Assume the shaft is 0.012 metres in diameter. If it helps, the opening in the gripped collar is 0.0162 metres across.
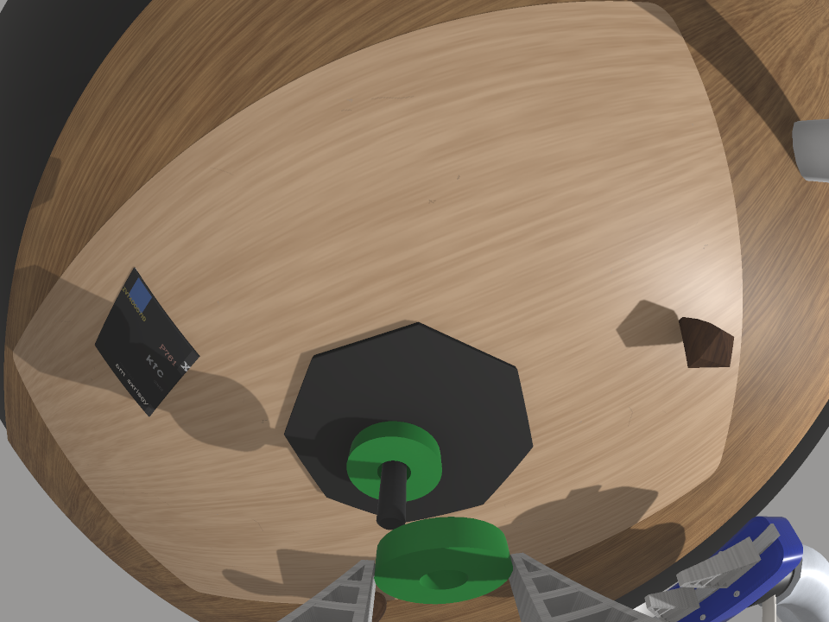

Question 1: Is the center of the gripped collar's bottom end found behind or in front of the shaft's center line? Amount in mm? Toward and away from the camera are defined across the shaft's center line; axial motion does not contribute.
in front, 7 mm
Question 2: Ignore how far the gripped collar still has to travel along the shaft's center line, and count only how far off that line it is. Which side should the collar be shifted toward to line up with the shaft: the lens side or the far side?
the far side
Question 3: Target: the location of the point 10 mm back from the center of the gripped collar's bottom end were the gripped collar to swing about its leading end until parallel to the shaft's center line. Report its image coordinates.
(443, 575)
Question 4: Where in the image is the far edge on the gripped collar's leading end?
(438, 578)
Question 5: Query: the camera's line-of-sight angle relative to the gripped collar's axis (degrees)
59.1 degrees
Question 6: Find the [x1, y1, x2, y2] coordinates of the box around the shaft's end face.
[379, 517, 402, 530]
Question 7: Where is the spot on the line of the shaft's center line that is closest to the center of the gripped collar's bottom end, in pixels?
(388, 561)
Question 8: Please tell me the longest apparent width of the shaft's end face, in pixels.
23 px
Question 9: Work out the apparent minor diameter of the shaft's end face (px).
12 px
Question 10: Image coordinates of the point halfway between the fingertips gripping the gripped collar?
(443, 569)
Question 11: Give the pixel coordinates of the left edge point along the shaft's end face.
(379, 523)
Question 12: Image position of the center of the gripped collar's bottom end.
(442, 552)
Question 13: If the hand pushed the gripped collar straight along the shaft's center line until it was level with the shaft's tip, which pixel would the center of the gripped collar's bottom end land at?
(438, 513)
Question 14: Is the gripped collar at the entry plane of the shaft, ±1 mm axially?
no
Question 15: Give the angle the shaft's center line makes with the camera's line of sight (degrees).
54.1 degrees
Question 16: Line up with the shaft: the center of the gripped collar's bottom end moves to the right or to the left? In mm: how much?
left, 19 mm
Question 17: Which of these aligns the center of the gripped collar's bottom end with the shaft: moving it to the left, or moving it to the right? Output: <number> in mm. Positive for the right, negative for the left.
-19
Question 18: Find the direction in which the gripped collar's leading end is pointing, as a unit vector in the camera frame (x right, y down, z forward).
[0.00, -0.28, 0.96]
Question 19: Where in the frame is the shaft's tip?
(390, 524)
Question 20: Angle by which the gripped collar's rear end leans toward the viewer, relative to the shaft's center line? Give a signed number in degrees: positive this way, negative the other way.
0.0
